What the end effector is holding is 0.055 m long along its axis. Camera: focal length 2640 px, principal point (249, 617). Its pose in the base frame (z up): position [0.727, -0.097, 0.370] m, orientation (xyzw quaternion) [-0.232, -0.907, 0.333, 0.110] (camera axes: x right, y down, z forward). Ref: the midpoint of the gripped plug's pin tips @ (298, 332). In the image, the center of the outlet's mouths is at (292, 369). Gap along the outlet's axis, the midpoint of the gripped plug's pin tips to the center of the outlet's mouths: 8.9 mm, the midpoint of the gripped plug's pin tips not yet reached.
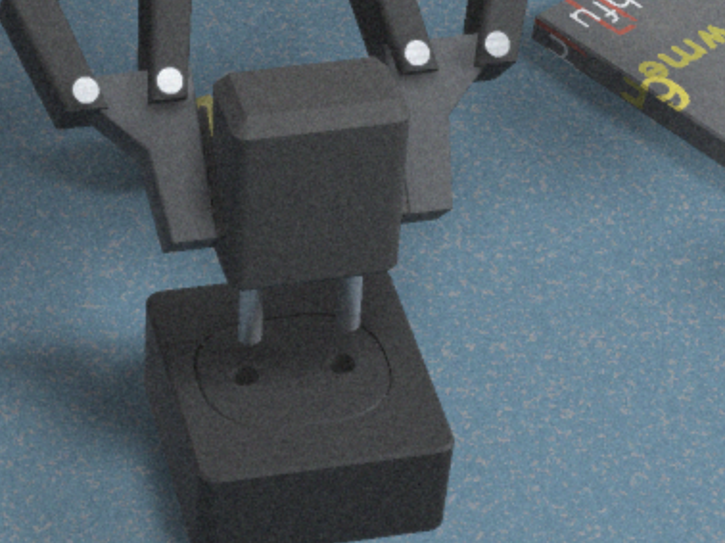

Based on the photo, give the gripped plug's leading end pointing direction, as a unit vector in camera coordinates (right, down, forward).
[-0.03, 0.70, 0.71]

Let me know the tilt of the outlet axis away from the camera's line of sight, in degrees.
46

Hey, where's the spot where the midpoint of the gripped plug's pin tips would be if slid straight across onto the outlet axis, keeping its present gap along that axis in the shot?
(295, 335)

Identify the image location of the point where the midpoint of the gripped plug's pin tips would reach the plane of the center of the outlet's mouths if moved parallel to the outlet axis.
(295, 367)

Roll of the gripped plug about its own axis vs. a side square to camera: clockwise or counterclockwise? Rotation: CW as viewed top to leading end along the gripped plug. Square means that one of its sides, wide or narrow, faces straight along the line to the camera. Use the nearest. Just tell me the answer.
Counterclockwise

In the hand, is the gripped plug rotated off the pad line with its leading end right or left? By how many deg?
0°

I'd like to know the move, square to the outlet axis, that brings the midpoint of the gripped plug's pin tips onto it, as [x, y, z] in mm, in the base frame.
[0.9, 0.3, 0.0]

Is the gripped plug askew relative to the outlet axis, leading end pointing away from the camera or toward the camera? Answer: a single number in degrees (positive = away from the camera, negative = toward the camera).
-4

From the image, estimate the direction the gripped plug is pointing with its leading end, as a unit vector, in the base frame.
[0.02, 0.06, -1.00]

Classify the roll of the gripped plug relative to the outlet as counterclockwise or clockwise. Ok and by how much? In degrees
0°
